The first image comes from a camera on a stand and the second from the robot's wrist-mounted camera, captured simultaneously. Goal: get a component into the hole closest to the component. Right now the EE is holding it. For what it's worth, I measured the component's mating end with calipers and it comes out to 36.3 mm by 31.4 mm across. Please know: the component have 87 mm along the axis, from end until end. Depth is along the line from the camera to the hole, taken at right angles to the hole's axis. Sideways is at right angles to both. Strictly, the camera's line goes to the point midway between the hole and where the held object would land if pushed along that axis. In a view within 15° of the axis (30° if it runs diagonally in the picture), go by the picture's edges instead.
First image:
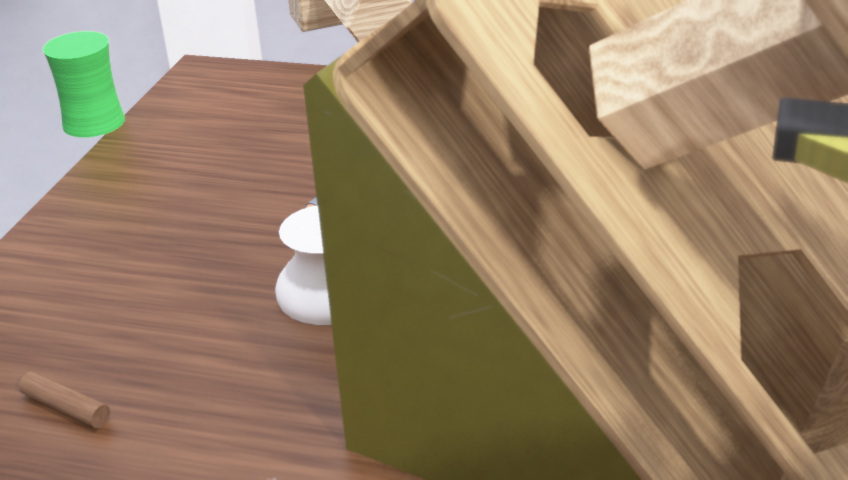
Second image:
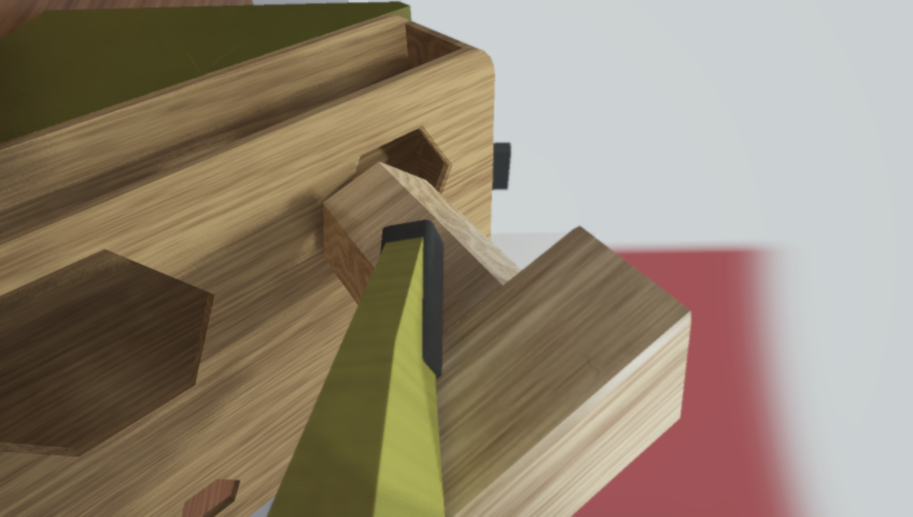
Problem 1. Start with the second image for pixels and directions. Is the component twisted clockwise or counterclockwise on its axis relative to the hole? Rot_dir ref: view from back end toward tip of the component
counterclockwise
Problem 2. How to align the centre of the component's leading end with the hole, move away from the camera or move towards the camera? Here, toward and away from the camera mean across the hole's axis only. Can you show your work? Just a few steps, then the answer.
The second image: tip at [373, 216], hole at [399, 194]
The first image: tip at [631, 99], hole at [594, 68]
Let g be the gap along the axis, d the offset away from the second image's camera, and s the offset downward in the second image
s ≈ 9.5 mm
In the second image it looks -2.3 mm out along the axis: 0.75 g + 0.66 d - 0.03 s = -2.3
In the first image it looks 11.2 mm across the axis (down is positive): -0.65 d + 0.76 s = 11.2
Solving: g = 2.7 mm, d = -6.1 mm
Final answer: away
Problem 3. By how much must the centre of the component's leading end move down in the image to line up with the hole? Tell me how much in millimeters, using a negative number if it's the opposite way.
-9.5
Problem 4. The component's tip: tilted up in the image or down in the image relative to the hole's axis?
up
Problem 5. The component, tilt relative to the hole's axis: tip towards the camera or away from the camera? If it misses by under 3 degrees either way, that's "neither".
away
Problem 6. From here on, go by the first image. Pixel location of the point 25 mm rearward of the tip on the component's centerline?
[721, 62]
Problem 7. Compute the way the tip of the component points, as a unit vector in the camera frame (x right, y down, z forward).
[-0.69, 0.26, 0.67]
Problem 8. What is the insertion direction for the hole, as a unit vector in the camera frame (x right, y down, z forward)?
[-0.60, 0.38, 0.70]
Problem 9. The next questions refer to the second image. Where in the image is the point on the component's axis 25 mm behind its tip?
[418, 267]
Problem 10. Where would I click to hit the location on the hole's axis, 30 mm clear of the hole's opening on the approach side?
[468, 243]
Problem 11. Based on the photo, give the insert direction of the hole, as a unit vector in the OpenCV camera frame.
[-0.67, -0.50, 0.54]
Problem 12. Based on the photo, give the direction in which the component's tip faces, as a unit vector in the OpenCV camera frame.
[-0.55, -0.57, 0.61]
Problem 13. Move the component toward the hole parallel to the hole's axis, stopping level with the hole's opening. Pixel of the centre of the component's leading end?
[368, 211]
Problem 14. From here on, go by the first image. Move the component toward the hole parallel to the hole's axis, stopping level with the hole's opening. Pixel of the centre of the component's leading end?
[623, 104]
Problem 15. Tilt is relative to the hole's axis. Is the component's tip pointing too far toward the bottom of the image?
No
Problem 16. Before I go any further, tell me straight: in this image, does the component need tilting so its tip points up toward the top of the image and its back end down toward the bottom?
No
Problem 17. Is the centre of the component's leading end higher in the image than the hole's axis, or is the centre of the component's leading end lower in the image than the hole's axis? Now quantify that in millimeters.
lower, 11.1 mm
